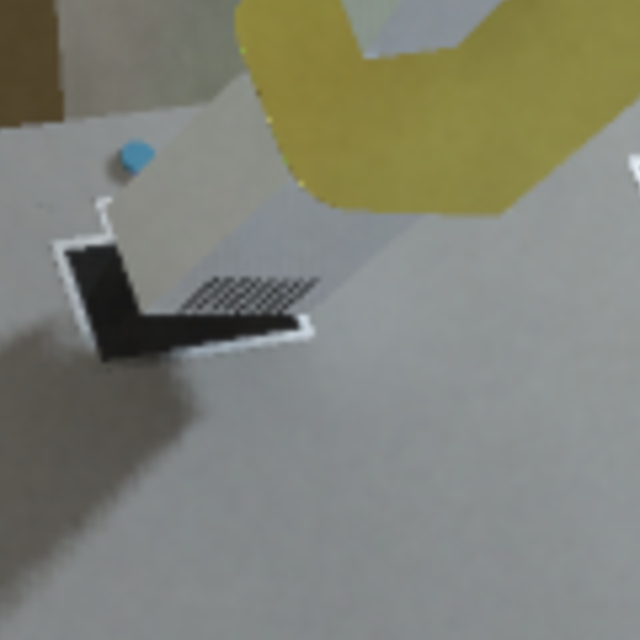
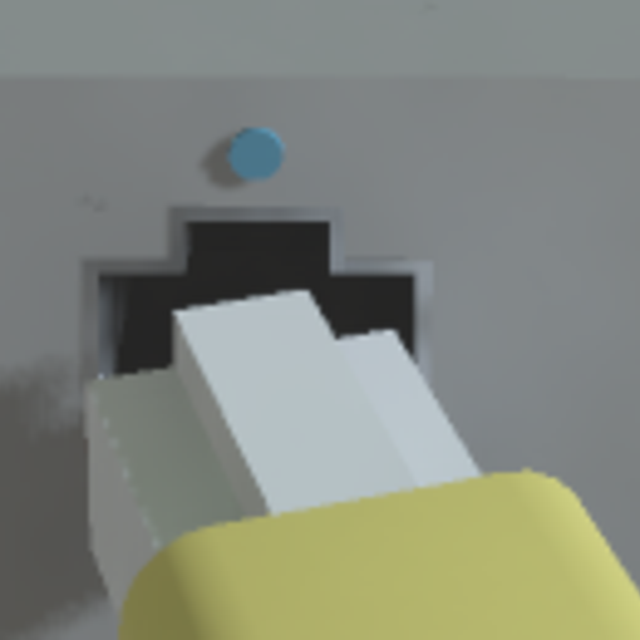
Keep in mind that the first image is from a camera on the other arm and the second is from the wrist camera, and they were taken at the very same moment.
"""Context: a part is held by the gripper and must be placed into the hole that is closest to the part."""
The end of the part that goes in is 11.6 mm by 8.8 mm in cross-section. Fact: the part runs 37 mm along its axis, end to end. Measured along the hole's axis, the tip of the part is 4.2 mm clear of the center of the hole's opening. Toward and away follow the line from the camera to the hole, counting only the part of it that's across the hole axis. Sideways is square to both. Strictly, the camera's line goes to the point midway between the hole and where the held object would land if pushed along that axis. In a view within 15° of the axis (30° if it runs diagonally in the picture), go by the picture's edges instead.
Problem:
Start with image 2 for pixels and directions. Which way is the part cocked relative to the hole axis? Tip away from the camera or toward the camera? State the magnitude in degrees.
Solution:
2° away
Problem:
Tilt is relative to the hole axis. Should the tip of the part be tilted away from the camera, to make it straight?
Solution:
No
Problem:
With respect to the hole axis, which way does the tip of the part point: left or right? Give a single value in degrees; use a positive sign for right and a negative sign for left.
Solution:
-18
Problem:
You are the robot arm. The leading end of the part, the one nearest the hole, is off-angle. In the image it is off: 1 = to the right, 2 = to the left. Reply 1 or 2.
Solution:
2
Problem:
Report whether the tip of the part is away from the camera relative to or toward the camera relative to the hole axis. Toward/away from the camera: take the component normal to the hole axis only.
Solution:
Away
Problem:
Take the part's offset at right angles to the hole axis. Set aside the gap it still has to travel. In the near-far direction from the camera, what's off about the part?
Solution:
It's too far from the camera.
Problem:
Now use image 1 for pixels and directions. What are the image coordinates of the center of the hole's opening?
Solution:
(183, 290)
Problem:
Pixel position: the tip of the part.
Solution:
(204, 264)
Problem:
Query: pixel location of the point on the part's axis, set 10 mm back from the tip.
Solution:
(312, 165)
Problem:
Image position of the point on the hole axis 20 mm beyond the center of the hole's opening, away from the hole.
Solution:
(301, 95)
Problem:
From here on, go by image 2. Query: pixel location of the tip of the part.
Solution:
(241, 433)
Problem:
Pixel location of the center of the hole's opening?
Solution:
(257, 358)
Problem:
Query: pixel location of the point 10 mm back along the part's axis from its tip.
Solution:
(314, 582)
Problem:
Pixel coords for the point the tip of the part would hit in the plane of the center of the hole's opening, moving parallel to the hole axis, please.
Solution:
(248, 374)
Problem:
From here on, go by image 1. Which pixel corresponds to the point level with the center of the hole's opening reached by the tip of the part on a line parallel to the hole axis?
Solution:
(181, 301)
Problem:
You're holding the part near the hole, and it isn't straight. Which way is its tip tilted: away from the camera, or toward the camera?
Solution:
toward
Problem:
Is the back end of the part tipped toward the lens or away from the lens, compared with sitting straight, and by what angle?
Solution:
Away from the lens, 13°
